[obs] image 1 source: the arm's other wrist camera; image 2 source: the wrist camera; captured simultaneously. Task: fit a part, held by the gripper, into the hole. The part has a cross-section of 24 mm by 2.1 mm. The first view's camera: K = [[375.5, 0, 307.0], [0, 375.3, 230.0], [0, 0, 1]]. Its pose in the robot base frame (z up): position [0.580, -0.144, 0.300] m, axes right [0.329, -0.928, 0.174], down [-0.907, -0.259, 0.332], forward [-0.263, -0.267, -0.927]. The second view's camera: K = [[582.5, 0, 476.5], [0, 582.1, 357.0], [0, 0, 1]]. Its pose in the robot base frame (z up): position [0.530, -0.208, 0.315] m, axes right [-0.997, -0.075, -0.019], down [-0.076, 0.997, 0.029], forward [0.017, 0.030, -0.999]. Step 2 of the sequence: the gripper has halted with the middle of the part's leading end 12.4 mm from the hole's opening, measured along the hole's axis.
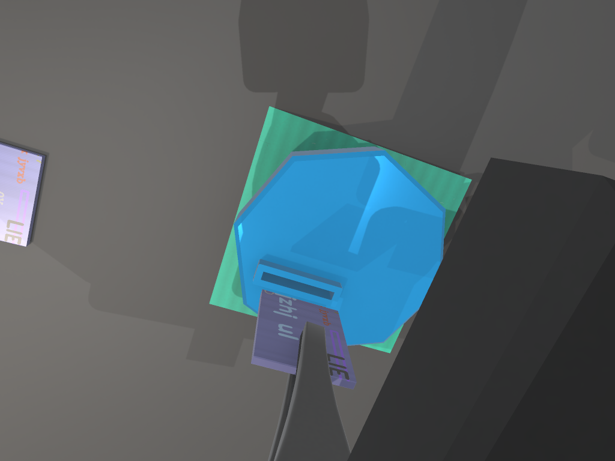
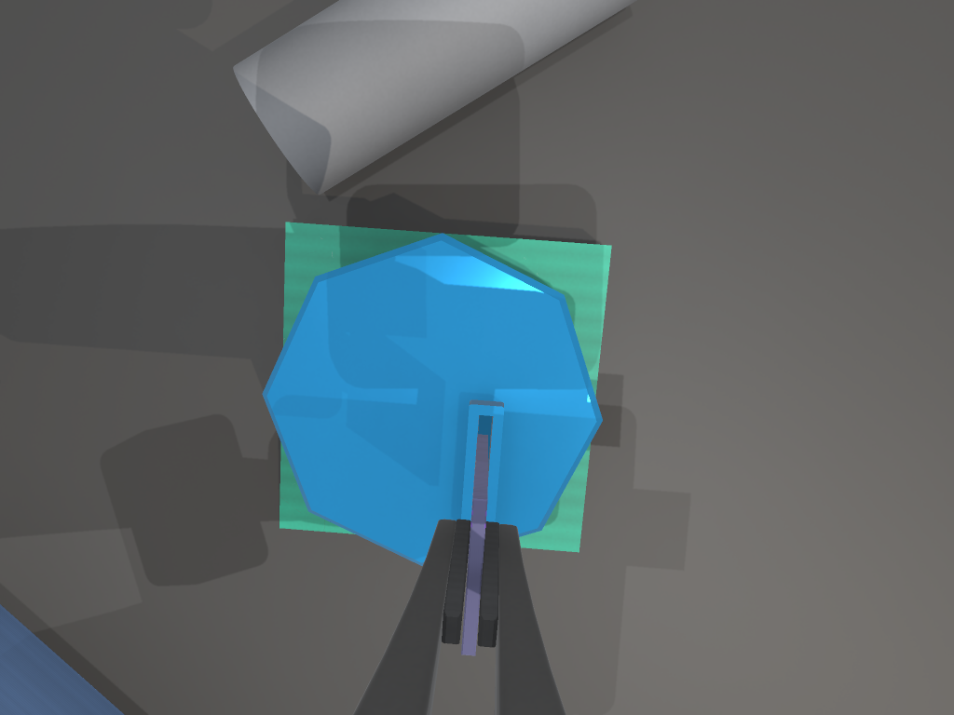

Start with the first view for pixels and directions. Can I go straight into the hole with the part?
Yes. It's lined up and straight, so guide it straight in.
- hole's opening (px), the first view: [298, 286]
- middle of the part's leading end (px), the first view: [299, 302]
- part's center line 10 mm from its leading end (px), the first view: [300, 320]
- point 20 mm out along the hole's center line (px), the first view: [300, 317]
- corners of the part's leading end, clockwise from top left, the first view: [262, 288], [337, 310], [335, 316], [260, 294]
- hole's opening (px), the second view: [481, 471]
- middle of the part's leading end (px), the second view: [478, 493]
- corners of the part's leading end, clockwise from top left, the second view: [477, 433], [488, 434], [479, 550], [468, 550]
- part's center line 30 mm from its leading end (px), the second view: [474, 572]
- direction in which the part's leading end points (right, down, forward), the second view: [0.02, -0.15, 0.99]
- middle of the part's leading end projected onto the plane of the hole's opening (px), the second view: [479, 471]
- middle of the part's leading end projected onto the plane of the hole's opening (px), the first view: [298, 284]

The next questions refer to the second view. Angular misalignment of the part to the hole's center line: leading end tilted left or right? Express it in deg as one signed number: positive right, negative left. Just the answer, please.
-0.4
